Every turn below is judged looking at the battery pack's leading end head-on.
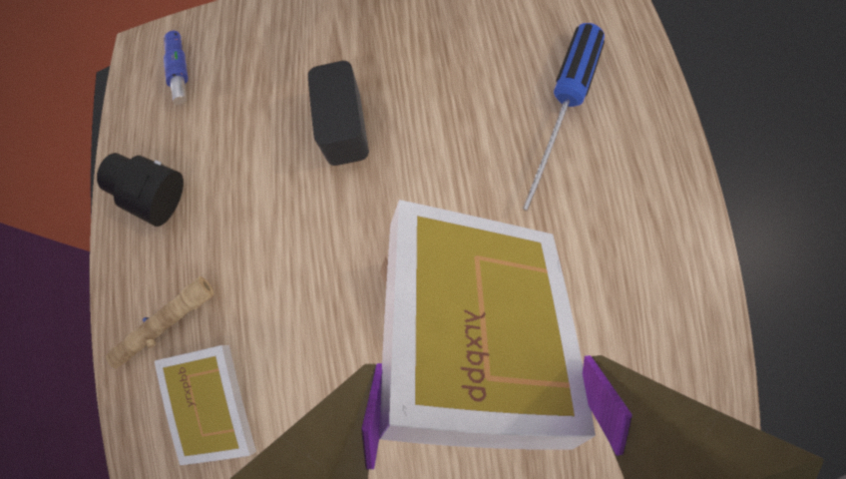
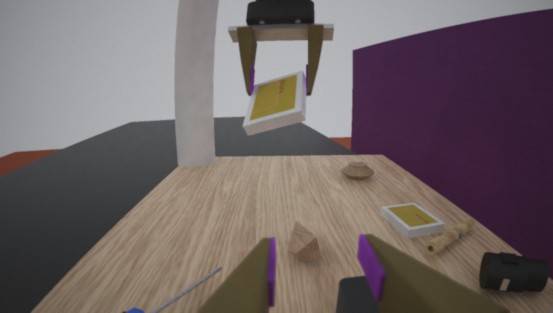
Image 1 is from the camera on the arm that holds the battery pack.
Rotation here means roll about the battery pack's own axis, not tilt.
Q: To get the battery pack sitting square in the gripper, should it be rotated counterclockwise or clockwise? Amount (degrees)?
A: clockwise, 18 degrees
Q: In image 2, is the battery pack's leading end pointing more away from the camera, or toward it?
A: toward
